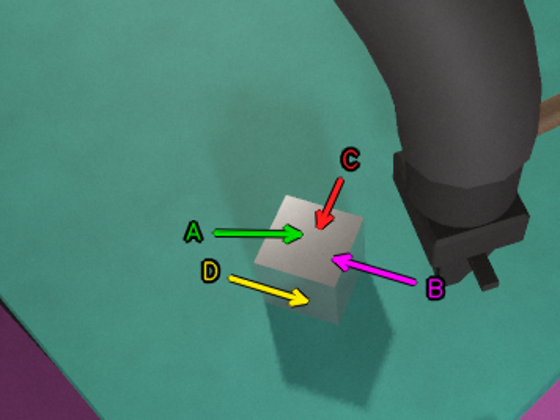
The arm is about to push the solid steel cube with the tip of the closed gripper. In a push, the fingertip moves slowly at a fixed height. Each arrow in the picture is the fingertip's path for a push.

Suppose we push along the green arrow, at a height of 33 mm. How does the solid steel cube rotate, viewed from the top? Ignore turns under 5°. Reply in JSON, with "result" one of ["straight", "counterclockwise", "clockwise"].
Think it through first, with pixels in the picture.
The push goes from (215, 232) to (298, 234).
In the picture, it goes mostly right.
The center of mass is at (312, 261).
The push's line passes above the center of mass.
Pushing right, above the center of mass, turns it clockwise.
Answer: {"result": "clockwise"}
